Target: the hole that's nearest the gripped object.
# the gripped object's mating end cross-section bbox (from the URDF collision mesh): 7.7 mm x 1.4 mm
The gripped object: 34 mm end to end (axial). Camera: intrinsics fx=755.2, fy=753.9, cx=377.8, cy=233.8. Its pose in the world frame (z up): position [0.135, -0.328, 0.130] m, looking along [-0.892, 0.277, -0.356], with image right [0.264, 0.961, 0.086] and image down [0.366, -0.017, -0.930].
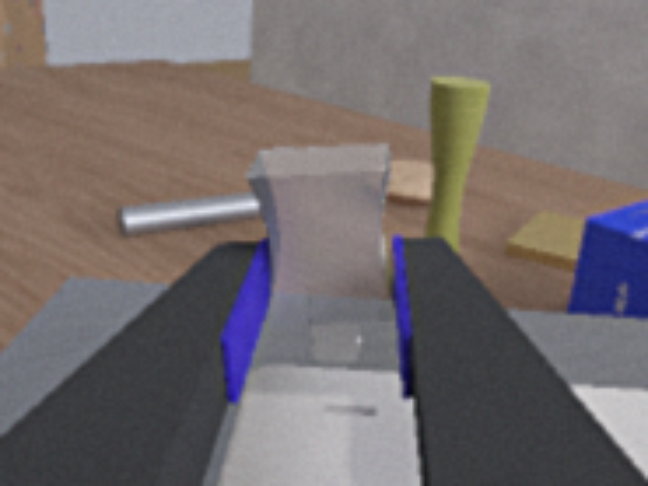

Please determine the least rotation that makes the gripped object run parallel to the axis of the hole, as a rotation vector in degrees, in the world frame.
[-8, 2, 0]
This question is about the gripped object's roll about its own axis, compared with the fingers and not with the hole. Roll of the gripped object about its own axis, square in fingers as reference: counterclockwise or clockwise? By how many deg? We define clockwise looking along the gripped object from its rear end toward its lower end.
Unclear from this view: somewhere between 14° clockwise and 16° counterclockwise. I'd look again from closer, or from another side.
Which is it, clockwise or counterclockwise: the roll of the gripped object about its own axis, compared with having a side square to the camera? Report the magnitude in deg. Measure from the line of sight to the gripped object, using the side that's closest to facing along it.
Can't tell exactly from this view: somewhere between 19° clockwise and 12° counterclockwise. I'd look again from closer, or from another side.
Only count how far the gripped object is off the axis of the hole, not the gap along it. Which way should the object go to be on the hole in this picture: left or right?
right
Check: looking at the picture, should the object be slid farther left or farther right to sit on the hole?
Farther right
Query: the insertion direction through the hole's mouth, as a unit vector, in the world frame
[0.00, 0.00, -1.00]
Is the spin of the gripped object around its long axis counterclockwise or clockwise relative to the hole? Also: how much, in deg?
Hard to tell from this view: probably between 17° clockwise and 13° counterclockwise. A closer look or another angle would help.
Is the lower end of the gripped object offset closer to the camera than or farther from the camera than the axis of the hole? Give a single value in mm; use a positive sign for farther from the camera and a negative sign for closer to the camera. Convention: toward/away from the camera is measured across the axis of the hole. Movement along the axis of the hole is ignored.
+4
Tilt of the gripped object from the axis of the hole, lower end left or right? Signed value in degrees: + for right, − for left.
+8
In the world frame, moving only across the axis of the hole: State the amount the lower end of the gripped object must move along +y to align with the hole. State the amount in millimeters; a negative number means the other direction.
+1
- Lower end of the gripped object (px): (337, 360)
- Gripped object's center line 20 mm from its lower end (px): (328, 247)
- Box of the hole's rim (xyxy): [322, 403, 377, 416]
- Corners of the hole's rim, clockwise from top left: (323, 403), (377, 407), (377, 416), (322, 412)
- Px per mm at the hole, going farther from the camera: 3.6
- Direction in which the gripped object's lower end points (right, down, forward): [0.05, 0.93, 0.36]
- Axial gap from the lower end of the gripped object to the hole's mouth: 6 mm
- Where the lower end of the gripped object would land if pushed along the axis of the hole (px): (335, 393)
